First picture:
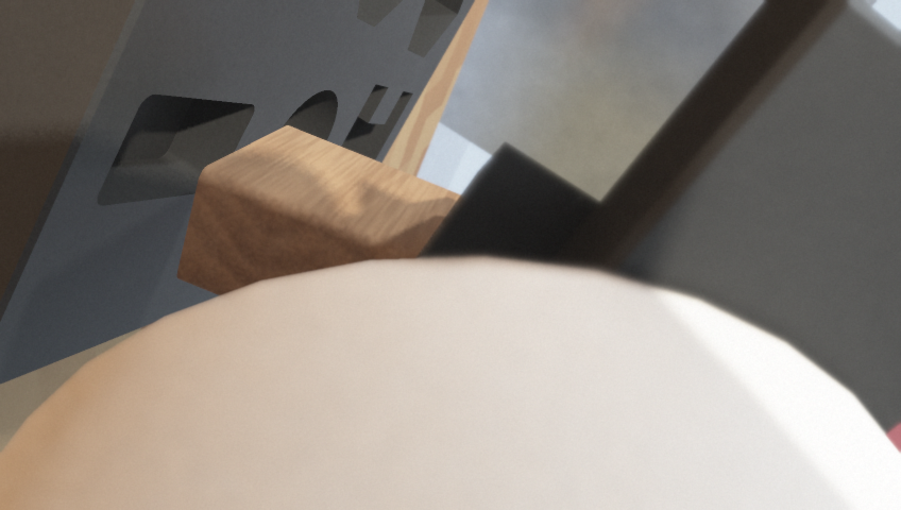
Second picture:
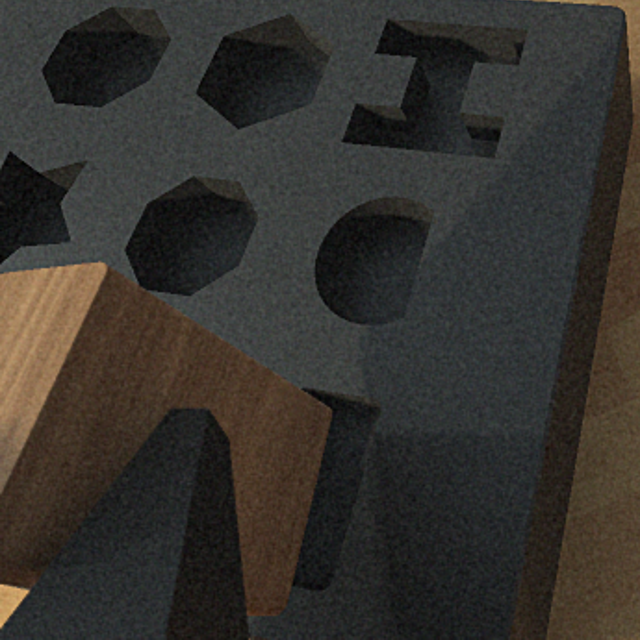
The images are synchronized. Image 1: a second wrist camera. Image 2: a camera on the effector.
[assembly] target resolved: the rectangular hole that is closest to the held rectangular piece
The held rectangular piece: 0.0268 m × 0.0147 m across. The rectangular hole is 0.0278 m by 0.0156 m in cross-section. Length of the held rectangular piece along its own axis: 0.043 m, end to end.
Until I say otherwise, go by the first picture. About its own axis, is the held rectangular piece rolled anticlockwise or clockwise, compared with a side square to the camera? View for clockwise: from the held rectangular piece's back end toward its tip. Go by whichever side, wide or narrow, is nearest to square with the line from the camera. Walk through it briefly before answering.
Across its tip, its midline runs from (226, 243) to (251, 142)
Square to the camera, that would run from (217, 247) to (260, 142)
So it's rolled about 25° anticlockwise
Answer: Anticlockwise

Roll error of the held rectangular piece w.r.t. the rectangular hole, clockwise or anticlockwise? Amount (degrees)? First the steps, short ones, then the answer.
Across its tip, its midline runs from (226, 243) to (251, 142)
Matched to the rectangular hole, that would run from (222, 246) to (255, 141)
So it's rolled about 9° anticlockwise
Answer: Anticlockwise, 9°

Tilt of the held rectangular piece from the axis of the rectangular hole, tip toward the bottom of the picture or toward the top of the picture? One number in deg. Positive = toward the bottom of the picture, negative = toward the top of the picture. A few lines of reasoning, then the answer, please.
Tip at (238, 194)
20 mm back along its center line: (381, 252)
If it were straight, that would be at (365, 279)
The difference has a component of 31.6 px toward the top of the picture
At about 7.84 px/mm, that's 31.6 / 7.84 = 4.0 mm
Its back end leans asin(4.0 / 20) = 12° that way, so its tip points toward the bottom of the picture
Answer: 12

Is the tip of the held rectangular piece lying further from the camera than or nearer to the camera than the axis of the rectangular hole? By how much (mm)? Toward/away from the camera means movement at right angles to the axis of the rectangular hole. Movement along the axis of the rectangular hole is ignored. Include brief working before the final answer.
The first picture: tip at (238, 194), rectangular hole at (185, 150)
The second picture: tip at (264, 504), rectangular hole at (310, 483)
Let g be the gap along the axis, d the offset away from the first picture's camera, and s the offset downward in the first picture
s ≈ 1.0 mm
In the first picture it looks 8.4 mm out along the axis: 0.9 g + 0.45 d = 8.4
In the second picture it looks 3.9 mm across the axis (down is positive): -0.96 d + 0.29 s = 3.9
Solving: g = 11.2 mm, d = -3.8 mm
Answer: Nearer, 3.8 mm

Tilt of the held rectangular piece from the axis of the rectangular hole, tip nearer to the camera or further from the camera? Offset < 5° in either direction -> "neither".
neither
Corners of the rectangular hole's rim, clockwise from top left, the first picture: (145, 93), (258, 105), (213, 191), (92, 207)
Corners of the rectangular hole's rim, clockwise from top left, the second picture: (295, 385), (384, 400), (328, 593), (230, 573)
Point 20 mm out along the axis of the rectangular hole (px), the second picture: (243, 467)
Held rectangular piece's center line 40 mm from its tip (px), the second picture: (12, 406)
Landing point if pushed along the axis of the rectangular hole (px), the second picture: (300, 509)
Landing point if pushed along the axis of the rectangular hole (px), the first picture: (169, 148)
